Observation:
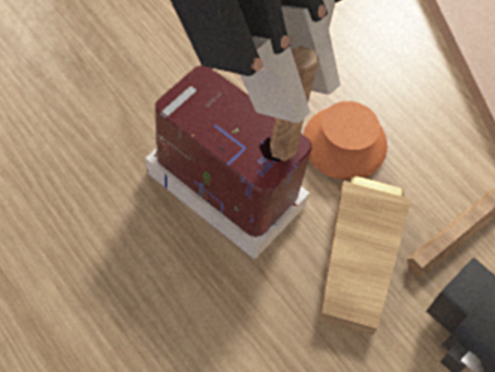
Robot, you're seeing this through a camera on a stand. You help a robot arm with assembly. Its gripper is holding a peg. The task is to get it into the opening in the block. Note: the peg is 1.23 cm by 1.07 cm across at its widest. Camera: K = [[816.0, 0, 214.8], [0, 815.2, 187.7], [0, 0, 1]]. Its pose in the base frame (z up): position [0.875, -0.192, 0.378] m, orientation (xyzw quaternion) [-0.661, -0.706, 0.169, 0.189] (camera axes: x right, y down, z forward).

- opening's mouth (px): [273, 149]
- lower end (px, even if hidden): [282, 150]
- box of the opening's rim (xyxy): [259, 137, 287, 160]
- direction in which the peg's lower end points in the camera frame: [-0.04, 0.49, 0.87]
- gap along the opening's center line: 2 mm
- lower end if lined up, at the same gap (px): [274, 146]
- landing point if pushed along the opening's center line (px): [282, 152]
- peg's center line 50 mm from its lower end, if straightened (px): [297, 84]

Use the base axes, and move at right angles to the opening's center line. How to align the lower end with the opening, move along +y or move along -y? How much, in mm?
-y, 4 mm

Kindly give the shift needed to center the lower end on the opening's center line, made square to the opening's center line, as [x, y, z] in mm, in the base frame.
[-1.7, -4.0, 0.0]

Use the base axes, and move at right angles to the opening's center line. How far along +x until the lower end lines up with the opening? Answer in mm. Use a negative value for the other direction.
-2

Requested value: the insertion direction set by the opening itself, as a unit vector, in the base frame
[0.00, 0.00, -1.00]

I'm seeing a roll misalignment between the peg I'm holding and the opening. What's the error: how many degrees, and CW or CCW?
13° CW

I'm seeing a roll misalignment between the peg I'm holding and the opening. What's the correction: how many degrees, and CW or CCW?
13° CCW
